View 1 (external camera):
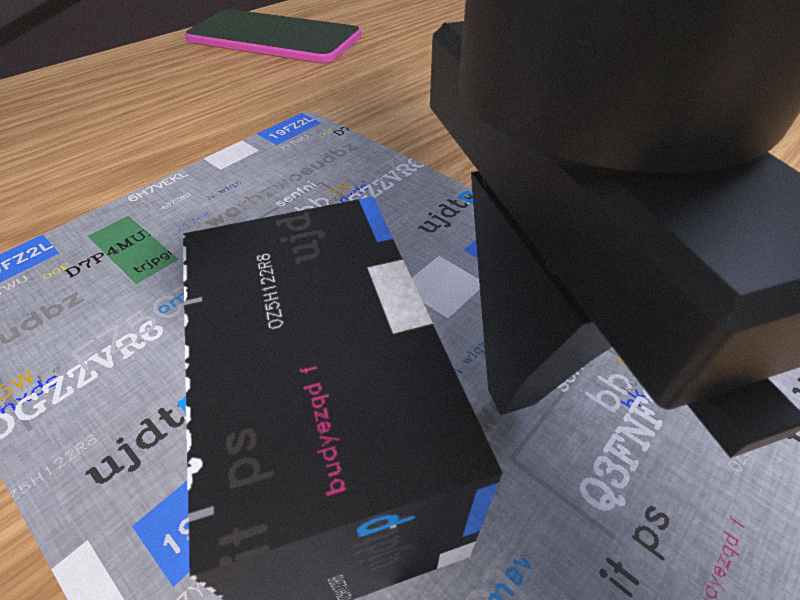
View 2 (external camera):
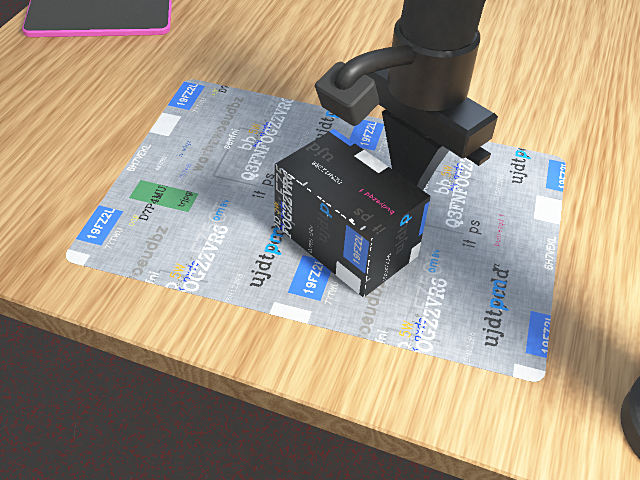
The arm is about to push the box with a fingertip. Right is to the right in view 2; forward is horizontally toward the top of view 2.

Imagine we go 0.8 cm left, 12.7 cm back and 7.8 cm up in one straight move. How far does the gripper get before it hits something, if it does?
About 4.2 cm
